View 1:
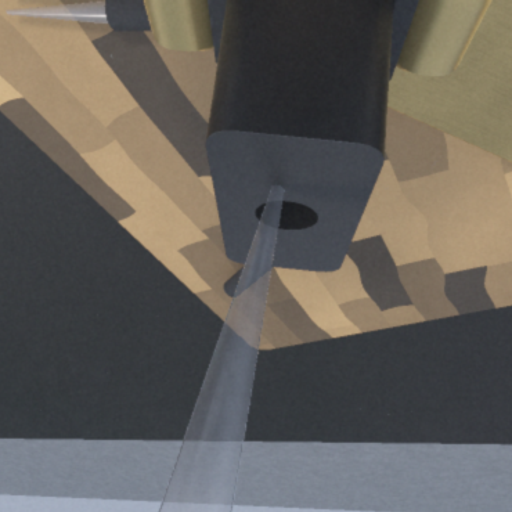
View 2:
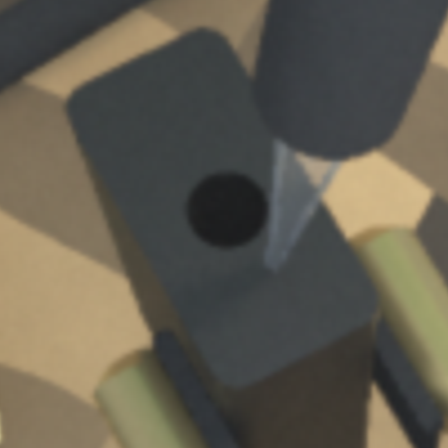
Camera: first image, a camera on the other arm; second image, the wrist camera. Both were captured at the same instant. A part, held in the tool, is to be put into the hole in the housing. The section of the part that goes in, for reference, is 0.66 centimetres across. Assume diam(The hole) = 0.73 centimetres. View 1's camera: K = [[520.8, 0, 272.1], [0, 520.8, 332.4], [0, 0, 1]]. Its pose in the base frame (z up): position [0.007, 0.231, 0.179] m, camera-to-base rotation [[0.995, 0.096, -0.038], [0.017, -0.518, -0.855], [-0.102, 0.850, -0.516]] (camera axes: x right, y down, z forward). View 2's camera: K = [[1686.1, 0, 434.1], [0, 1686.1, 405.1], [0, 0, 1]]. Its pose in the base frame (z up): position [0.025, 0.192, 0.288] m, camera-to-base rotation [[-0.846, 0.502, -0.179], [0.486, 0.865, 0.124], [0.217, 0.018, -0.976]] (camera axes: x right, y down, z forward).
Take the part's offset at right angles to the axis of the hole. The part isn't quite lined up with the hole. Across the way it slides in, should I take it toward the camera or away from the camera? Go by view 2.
away

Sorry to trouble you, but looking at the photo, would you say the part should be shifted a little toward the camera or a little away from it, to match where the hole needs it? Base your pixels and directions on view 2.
away

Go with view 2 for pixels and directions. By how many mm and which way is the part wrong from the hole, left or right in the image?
3.4 mm right

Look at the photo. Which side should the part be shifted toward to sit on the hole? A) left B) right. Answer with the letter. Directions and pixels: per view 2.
A

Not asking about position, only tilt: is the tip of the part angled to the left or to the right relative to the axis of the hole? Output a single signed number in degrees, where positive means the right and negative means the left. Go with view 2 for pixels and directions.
-8

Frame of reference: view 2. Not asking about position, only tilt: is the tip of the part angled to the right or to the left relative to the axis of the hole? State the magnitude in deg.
8° left

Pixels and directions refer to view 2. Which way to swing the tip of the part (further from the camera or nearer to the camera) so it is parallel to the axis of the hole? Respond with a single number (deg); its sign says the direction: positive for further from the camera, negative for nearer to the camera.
-1

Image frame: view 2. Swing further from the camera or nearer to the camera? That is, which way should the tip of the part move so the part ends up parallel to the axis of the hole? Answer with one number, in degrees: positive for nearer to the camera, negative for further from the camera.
1
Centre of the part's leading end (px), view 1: (278, 188)
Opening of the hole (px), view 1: (286, 216)
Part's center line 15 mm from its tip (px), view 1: (243, 323)
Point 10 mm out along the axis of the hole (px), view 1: (277, 298)
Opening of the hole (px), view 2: (227, 209)
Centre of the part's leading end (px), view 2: (273, 263)
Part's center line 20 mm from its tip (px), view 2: (300, 180)
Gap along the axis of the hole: 0.2 mm
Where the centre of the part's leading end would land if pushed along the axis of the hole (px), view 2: (273, 264)
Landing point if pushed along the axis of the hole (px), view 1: (278, 186)
